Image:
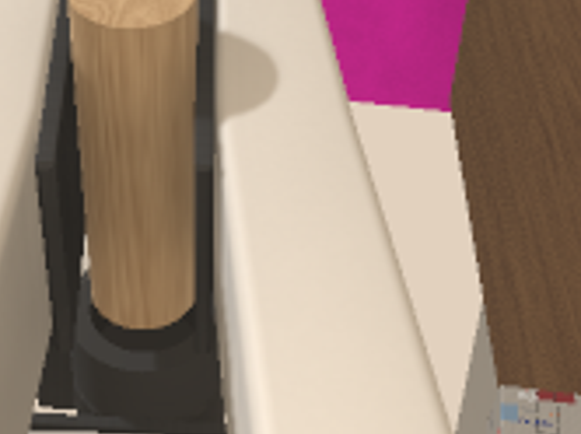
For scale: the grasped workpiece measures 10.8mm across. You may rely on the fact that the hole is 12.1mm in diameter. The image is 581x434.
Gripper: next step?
Shift the grasped workpiece 1.9 mm further from the camera. Then slide it straight in.
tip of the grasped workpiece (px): x=144, y=287
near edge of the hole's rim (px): x=148, y=352
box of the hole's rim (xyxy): [89, 264, 203, 352]
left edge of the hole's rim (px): x=89, y=309
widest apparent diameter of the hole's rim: 114 px
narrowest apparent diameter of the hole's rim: 88 px
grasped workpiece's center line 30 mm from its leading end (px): x=135, y=61
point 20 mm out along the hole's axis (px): x=141, y=172
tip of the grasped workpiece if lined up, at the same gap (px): x=145, y=273
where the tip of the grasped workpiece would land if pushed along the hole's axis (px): x=145, y=321
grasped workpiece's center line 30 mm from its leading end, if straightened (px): x=135, y=61
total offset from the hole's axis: 1.9 mm
